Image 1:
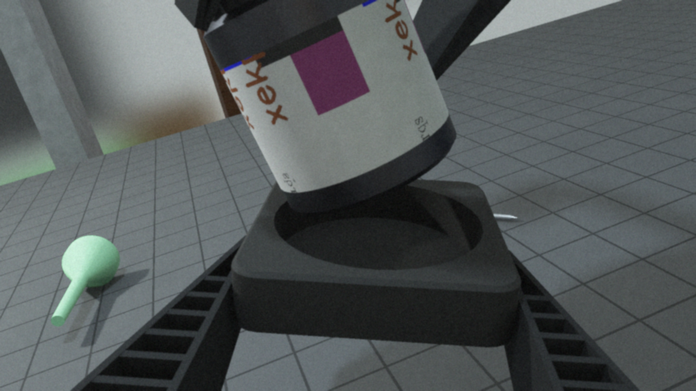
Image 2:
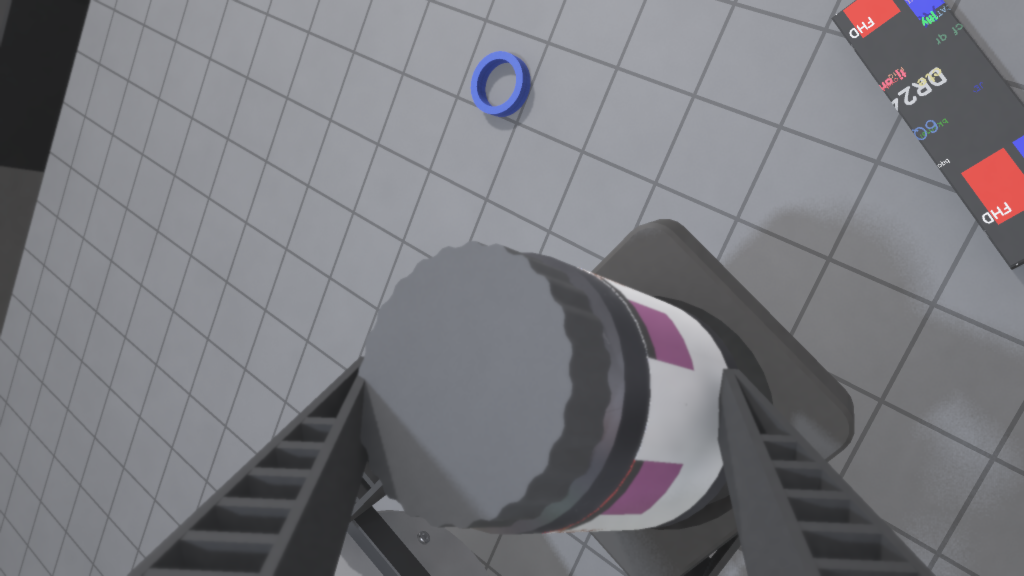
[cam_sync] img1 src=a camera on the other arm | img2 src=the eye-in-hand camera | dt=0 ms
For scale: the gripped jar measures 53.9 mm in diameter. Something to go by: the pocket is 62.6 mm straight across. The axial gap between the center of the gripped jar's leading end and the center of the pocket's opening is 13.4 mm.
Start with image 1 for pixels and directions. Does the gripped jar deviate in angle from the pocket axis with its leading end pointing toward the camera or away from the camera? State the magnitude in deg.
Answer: Toward, 1.4°

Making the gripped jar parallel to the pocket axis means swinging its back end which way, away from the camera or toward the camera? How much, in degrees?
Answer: Toward, 1.4°

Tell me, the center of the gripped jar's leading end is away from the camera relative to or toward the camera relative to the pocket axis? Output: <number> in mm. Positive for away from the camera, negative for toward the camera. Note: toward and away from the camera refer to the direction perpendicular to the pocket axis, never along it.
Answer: 4

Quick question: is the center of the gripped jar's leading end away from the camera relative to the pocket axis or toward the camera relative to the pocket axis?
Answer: Away

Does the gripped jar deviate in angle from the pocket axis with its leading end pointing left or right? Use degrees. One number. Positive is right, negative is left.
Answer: 26.0

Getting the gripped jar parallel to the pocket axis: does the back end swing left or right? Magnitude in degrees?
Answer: Right, 26.0°

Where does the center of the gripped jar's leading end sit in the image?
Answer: (373, 172)

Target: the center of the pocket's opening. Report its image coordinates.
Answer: (377, 218)

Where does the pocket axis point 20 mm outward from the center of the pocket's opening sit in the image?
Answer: (381, 155)

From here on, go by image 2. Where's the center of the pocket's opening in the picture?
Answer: (648, 414)

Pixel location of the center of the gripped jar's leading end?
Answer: (643, 413)

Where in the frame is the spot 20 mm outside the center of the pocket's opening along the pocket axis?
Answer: (630, 438)

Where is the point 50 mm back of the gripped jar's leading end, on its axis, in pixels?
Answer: (518, 391)

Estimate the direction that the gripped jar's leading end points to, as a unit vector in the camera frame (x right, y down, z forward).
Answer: [0.61, 0.20, 0.76]

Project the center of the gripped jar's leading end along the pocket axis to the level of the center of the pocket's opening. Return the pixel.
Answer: (654, 398)

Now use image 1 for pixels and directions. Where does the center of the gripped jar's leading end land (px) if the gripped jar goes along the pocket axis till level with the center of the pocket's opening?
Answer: (371, 212)
